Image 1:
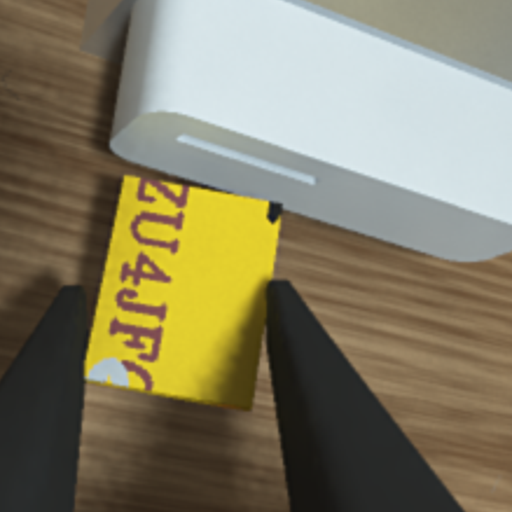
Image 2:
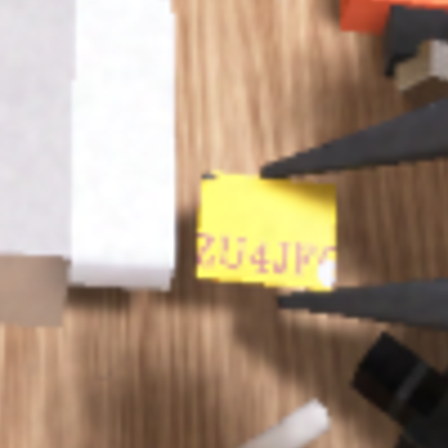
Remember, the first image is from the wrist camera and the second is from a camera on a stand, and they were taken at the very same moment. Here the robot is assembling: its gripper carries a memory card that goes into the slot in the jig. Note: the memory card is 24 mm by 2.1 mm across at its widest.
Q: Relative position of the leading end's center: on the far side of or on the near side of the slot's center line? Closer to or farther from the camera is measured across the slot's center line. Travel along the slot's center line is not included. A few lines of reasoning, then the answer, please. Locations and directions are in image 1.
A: Image 1: leading end at (203, 191), slot at (250, 160)
Image 2: leading end at (199, 224), slot at (171, 194)
Let g be the gap along the axis, d the offset away from image 1's camera, and s the offset to the right in image 1
s ≈ -6.6 mm
In image 1 it looks 5.5 mm out along the axis: 0.91 g + 0.41 d + 0.01 s = 5.5
In image 2 it looks 7.0 mm out along the axis: 1.0 g - 0.1 d = 7.0
Solving: g = 6.8 mm, d = -1.6 mm
Answer: Near side
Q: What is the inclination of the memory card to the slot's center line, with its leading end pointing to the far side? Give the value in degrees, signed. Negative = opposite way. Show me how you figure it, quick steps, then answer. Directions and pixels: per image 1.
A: If it were straight, the memory card would be seen about 67° from end-on
It's seen about 64° from end-on
Its rear end leans 67 - 64 = 3° to the near side, so its leading end points to the far side
Answer: +3
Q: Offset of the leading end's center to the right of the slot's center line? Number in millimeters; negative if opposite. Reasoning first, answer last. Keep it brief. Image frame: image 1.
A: Leading end at (203, 191), slot at (250, 160)
Gap along the axis ≈ 6.8 mm
Pushed straight in, it lands at (208, 150)
Its miss has a component of 43.1 px left
Scale that way ≈ 6.54 px/mm
Offset = 43.1 / 6.54 = 6.6 mm
Answer: -6.6
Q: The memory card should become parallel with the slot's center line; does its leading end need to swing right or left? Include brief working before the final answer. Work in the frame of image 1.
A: Leading end at (203, 191)
30 mm back along its center line: (169, 381)
If it were straight, that would be at (177, 385)
The difference has a component of 8.3 px left
At about 7.1 px/mm, that's 8.3 / 7.1 = 1.2 mm
Its rear end leans asin(1.2 / 30) = 2° that way, so its leading end points right
Answer: Left
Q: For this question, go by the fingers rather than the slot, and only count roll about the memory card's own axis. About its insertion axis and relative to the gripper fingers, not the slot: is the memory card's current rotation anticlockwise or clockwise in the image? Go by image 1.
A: clockwise
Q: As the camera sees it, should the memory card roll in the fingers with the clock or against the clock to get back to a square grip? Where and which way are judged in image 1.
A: against the clock
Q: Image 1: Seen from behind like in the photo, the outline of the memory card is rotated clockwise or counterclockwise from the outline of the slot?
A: counterclockwise
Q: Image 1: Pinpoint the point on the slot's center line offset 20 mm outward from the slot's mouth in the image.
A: (236, 283)
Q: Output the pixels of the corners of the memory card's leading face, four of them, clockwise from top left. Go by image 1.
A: (125, 174), (282, 202), (280, 208), (124, 180)
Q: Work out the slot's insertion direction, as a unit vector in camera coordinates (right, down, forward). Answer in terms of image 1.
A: [0.13, -0.94, 0.33]
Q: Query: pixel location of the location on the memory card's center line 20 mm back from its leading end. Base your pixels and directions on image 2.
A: (283, 232)
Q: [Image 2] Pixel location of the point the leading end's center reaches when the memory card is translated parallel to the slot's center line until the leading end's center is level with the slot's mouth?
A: (171, 222)
